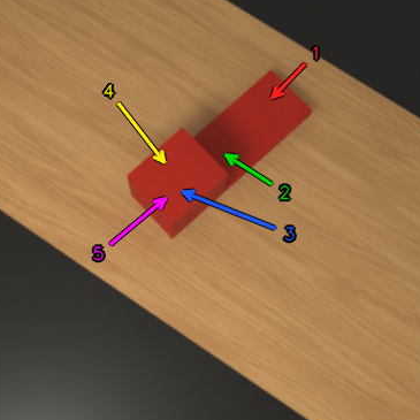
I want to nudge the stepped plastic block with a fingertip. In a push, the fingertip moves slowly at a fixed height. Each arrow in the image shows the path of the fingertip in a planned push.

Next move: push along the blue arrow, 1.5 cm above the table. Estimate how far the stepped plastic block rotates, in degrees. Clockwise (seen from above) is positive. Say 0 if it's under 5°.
18
